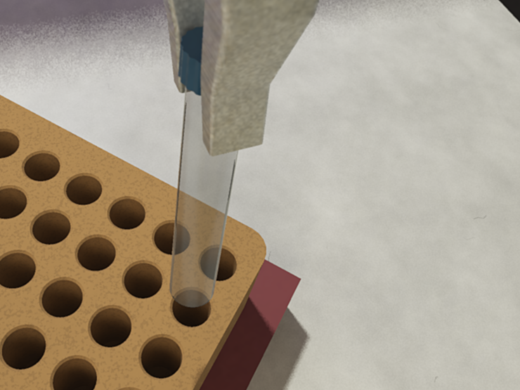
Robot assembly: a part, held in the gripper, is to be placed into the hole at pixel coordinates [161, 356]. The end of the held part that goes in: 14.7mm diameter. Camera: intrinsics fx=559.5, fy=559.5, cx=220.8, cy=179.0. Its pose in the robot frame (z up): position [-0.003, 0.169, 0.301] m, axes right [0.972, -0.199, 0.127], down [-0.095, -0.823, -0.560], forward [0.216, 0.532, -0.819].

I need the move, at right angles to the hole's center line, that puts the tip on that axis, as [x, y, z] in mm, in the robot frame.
[-9.6, -9.0, 0.0]

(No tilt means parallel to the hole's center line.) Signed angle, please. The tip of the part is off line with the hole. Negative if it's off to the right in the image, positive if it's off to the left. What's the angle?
-2.3°

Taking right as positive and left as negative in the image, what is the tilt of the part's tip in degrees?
2.3°

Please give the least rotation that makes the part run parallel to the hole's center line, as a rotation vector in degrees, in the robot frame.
[12, -2, 0]

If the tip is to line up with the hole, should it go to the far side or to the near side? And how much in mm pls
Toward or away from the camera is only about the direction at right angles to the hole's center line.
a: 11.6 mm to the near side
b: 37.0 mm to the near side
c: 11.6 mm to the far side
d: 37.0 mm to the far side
a

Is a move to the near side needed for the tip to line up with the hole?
Yes

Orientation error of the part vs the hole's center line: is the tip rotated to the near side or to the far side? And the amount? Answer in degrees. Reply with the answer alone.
12.1° to the near side

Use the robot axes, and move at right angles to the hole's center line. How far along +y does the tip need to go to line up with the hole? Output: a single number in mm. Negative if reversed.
-9.0

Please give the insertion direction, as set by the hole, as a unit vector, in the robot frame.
[0.00, 0.00, -1.00]
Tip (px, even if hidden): (191, 289)
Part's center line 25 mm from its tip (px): (198, 240)
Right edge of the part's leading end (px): (211, 292)
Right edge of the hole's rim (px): (182, 360)
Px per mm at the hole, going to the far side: 2.7
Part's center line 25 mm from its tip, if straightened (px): (198, 255)
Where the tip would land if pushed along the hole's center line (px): (183, 329)
